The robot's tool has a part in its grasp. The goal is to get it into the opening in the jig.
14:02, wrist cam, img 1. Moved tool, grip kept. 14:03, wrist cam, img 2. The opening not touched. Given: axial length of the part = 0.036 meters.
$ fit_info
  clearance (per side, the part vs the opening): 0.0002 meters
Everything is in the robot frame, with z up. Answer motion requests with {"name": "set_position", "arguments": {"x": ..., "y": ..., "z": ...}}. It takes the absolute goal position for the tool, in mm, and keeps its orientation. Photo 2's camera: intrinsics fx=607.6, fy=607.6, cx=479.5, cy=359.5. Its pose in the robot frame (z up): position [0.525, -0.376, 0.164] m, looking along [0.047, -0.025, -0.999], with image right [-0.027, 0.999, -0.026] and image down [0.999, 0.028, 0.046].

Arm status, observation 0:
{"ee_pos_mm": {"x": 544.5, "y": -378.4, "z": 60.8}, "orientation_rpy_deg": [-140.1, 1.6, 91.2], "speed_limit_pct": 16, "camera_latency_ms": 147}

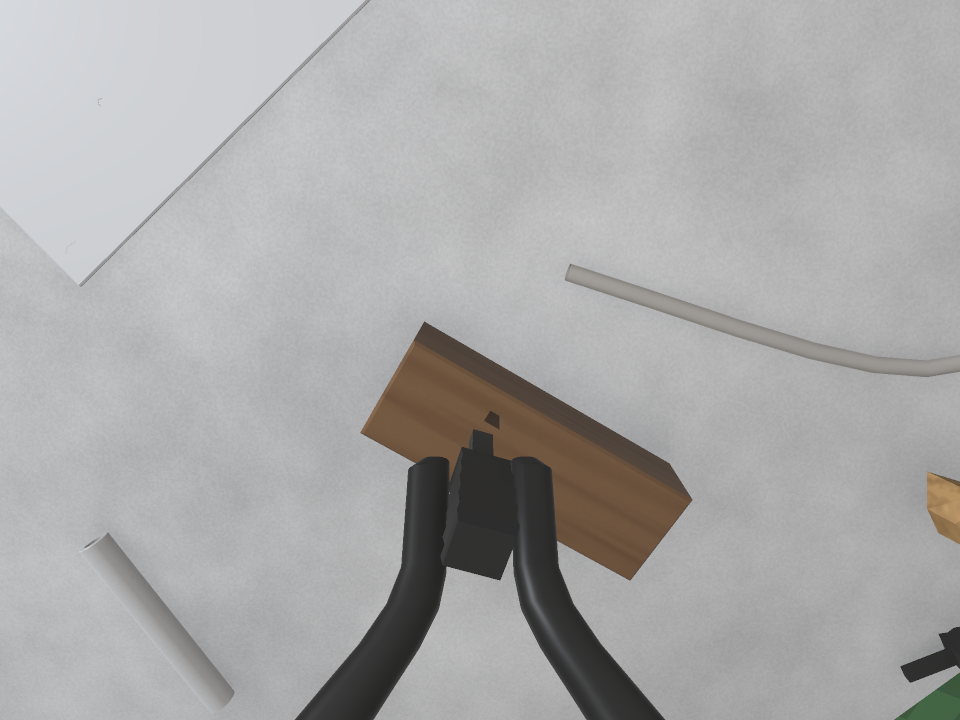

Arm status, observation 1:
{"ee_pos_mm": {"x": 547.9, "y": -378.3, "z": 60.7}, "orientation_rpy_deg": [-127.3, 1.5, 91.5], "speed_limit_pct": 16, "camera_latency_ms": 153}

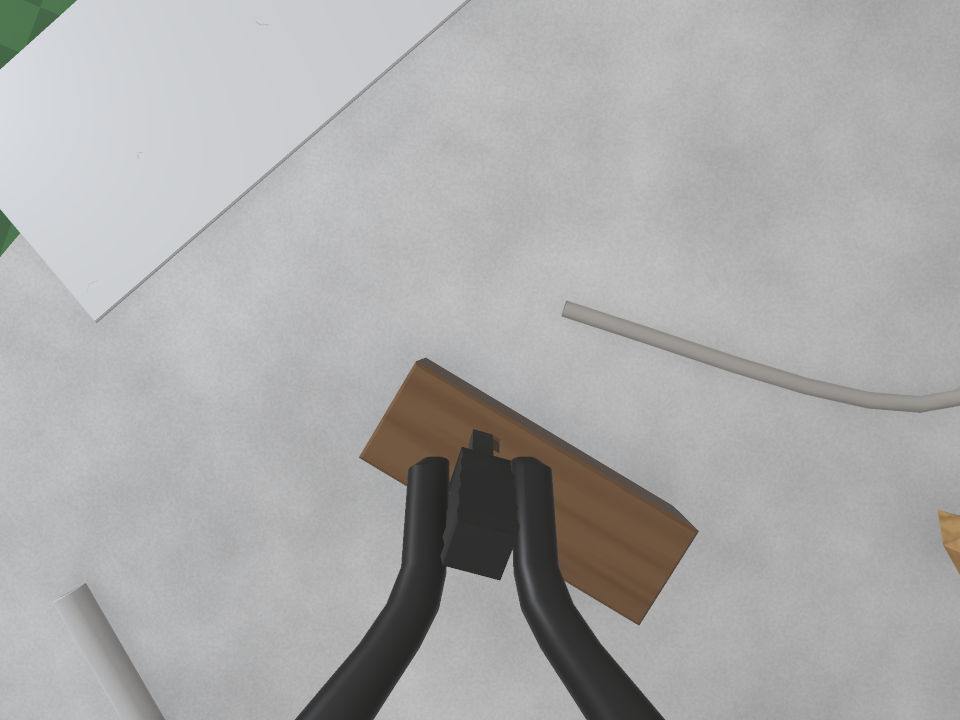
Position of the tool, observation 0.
{"x": 544.5, "y": -378.4, "z": 60.8}

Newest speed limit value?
16%

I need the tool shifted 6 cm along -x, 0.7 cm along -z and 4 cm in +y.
{"name": "set_position", "arguments": {"x": 487.9, "y": -338.3, "z": 53.7}}
